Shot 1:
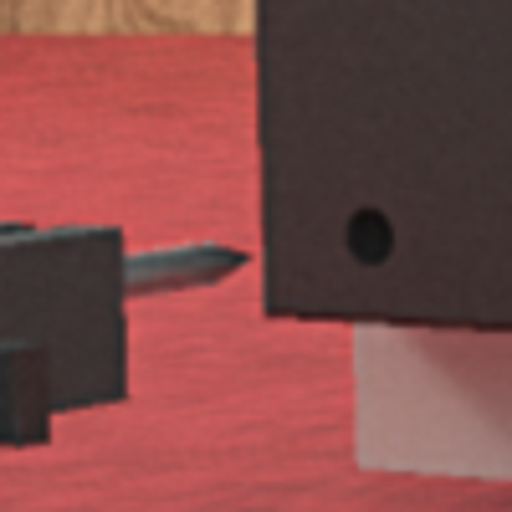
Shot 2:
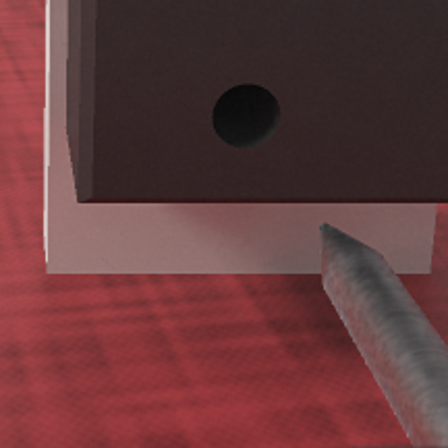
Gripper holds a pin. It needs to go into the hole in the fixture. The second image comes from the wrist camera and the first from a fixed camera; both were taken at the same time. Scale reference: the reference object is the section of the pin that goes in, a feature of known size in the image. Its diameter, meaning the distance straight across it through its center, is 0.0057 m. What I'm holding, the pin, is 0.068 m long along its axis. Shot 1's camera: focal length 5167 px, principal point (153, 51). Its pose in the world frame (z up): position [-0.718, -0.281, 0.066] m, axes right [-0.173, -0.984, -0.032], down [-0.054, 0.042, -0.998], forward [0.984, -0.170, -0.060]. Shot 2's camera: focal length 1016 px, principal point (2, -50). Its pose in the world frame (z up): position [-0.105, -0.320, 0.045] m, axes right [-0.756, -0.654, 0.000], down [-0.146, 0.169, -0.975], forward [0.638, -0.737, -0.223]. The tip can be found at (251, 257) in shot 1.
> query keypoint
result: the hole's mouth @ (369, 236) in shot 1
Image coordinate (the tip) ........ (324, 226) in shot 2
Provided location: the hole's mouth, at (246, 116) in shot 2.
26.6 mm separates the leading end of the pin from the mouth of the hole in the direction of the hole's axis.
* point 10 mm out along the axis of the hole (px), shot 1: (323, 243)
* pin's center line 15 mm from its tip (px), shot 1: (177, 268)
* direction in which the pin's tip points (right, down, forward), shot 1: [0.63, -0.07, 0.77]
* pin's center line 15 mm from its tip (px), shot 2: (383, 320)
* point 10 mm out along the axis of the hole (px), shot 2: (267, 151)
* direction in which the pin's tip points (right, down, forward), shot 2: [0.00, -0.22, 0.97]
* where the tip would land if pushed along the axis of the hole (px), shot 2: (254, 116)
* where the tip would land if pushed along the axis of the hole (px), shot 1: (375, 237)
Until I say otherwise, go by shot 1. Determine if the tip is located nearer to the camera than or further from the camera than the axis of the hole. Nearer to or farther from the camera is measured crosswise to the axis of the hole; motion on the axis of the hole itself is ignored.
nearer
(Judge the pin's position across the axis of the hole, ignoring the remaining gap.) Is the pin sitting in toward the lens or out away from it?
in
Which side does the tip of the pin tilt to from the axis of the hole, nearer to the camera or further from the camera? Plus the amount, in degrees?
0°
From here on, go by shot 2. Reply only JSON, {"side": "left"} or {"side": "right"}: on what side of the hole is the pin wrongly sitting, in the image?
{"side": "right"}
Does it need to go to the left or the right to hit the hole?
left
